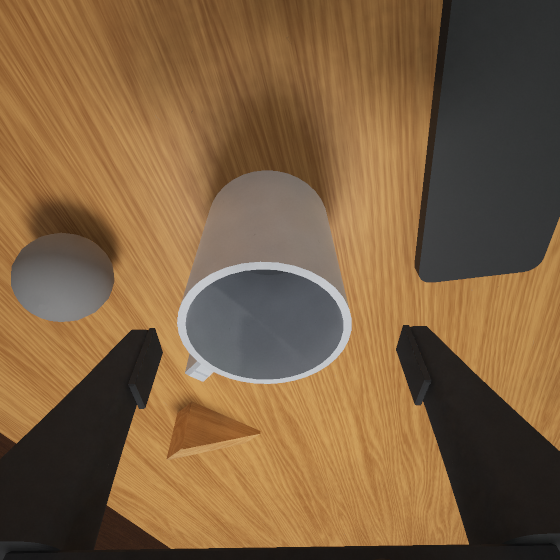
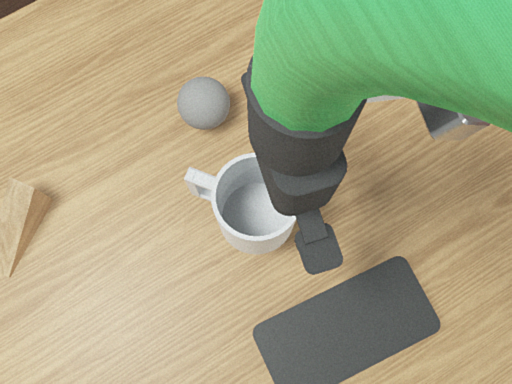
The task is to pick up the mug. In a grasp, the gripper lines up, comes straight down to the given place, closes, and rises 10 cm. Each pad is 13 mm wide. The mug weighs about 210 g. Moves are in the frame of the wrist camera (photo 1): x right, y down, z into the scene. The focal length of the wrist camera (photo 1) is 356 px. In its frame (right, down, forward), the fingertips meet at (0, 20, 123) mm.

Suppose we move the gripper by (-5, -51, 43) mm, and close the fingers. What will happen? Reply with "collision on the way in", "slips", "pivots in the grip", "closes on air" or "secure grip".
slips

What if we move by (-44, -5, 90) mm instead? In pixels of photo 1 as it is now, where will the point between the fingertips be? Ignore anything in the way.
(206, 305)

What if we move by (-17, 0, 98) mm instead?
(253, 312)

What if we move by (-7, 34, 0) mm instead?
(258, 436)
